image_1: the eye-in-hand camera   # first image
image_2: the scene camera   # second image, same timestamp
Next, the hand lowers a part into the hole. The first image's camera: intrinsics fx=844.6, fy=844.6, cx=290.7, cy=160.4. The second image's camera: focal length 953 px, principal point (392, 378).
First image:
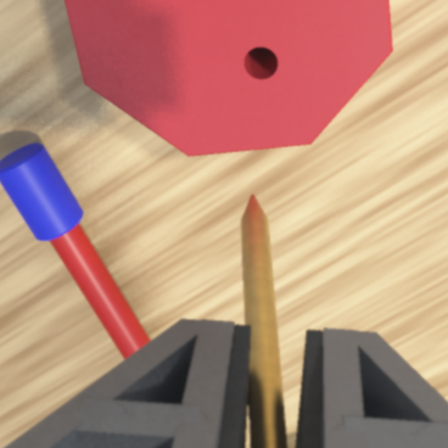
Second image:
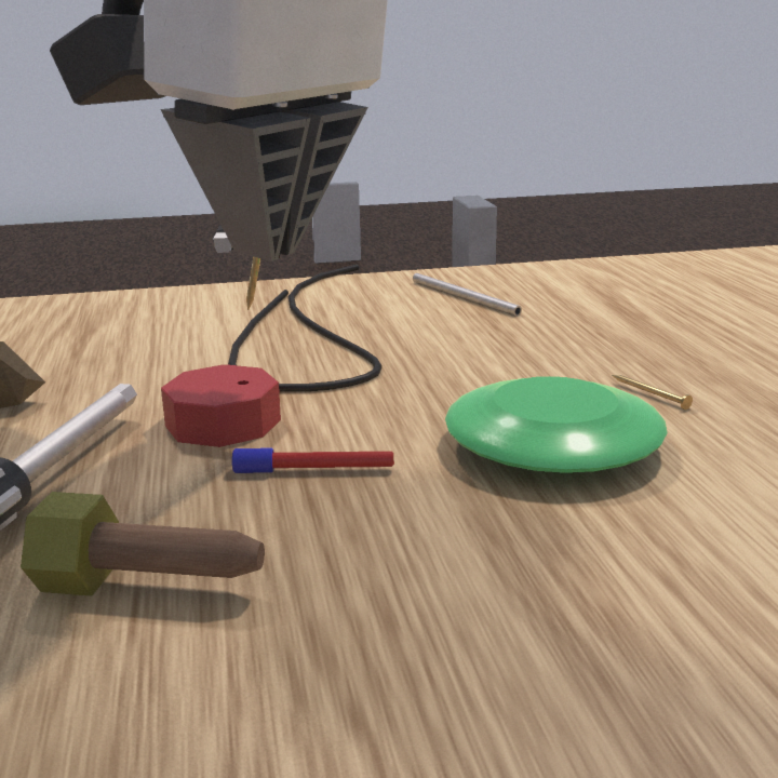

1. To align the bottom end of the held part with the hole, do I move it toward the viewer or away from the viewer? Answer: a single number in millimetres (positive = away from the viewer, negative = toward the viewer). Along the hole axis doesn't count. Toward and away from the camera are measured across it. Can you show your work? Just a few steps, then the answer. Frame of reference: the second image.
The second image: tip at (248, 310), hole at (243, 382)
The first image: tip at (252, 195), hole at (261, 63)
Let g be the gap along the axis, d the offset away from the second image's camera, and s the offset to the right in the second image
s ≈ 4.2 mm
In the second image it looks 28.6 mm out along the axis: 0.93 g + 0.36 d = 28.6
In the first image it looks 14.1 mm out along the axis: 0.33 g - 0.66 d + 0.68 s = 14.1
Solving: g = 31.3 mm, d = -1.4 mm
Answer: +1.4
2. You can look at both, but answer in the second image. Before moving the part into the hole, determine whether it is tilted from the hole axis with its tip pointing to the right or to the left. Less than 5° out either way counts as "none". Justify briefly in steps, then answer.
Tip at (248, 310)
20 mm back along its center line: (256, 261)
If it were straight, that would be at (244, 260)
The difference has a component of 11.7 px to the right
At about 2.59 px/mm, that's 11.7 / 2.59 = 4.5 mm
Its rear end leans asin(4.5 / 20) = 13° that way, so its tip points to the left
Answer: left
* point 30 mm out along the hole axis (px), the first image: (243, 153)
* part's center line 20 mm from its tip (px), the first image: (261, 337)
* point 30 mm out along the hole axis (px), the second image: (237, 312)
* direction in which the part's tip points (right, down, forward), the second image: [-0.21, 0.92, 0.34]
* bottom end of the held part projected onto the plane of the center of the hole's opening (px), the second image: (253, 383)
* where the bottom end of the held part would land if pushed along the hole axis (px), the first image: (268, 92)
